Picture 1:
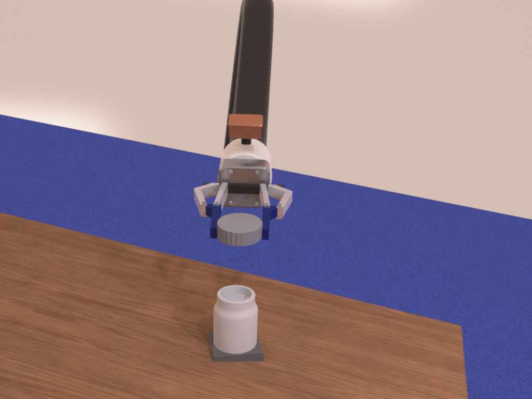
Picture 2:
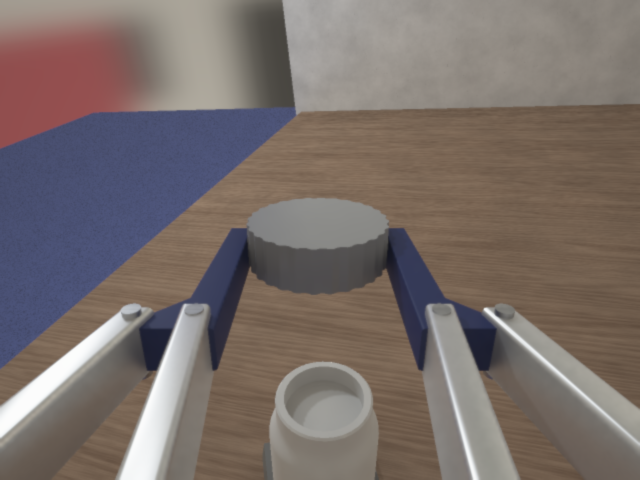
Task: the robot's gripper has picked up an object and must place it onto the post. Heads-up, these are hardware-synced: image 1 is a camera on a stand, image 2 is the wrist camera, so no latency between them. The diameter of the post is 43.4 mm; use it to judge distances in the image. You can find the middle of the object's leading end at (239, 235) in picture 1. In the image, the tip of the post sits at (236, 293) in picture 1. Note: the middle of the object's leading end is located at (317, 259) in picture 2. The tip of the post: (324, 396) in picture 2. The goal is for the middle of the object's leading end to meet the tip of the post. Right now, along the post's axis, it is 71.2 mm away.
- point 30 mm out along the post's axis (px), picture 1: (236, 269)
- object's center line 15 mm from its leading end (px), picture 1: (239, 223)
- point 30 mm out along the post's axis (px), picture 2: (324, 345)
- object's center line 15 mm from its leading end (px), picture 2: (317, 221)
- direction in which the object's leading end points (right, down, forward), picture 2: [0.00, 0.92, 0.39]
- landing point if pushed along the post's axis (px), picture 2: (318, 396)
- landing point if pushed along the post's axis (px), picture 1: (238, 293)

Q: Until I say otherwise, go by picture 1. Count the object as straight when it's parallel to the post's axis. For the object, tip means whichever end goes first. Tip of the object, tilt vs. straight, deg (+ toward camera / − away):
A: -6°

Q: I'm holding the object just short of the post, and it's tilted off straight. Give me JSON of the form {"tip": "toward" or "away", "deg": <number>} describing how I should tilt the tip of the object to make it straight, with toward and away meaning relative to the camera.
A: {"tip": "toward", "deg": 6}
